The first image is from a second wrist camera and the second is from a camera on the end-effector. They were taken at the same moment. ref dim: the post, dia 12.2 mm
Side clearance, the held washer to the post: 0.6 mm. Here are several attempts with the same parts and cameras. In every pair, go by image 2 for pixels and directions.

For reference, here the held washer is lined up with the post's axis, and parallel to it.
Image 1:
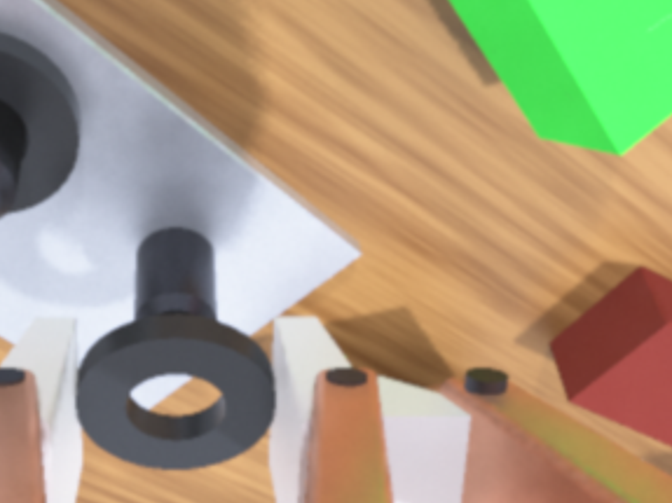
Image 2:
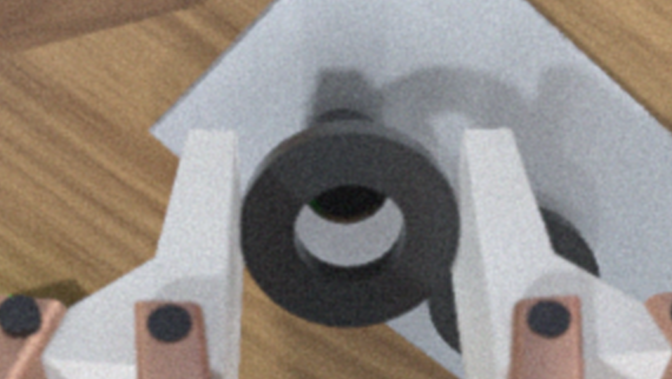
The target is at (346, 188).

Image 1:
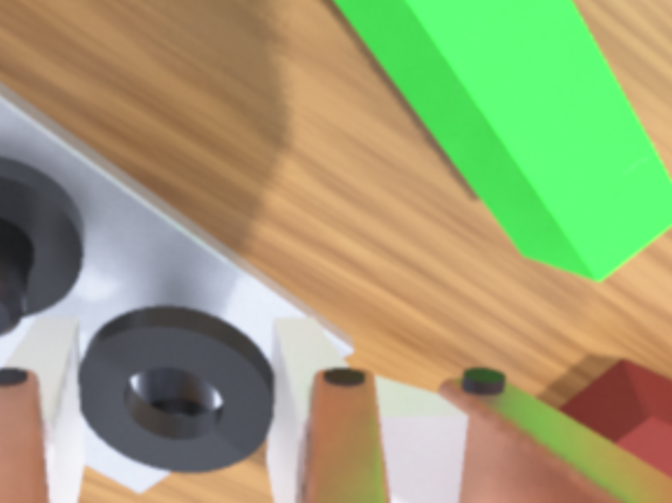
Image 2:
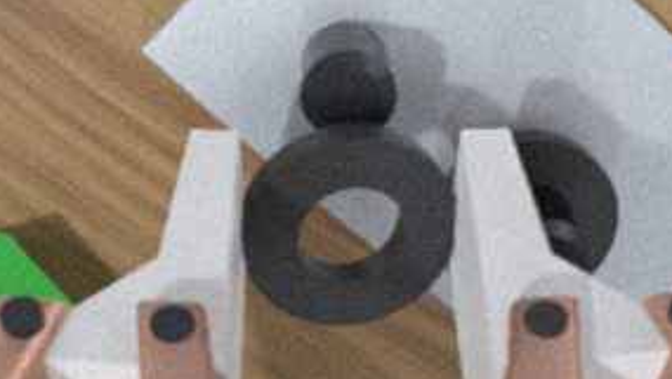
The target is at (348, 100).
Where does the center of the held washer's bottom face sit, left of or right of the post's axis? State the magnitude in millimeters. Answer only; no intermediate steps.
left, 2 mm
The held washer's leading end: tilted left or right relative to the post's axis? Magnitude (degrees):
left, 10°
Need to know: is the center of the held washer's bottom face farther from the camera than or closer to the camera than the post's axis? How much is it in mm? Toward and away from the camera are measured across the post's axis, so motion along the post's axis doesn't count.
farther, 15 mm
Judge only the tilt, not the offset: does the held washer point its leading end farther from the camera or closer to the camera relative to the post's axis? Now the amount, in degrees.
closer, 6°
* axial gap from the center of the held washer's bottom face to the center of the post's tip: 3 mm
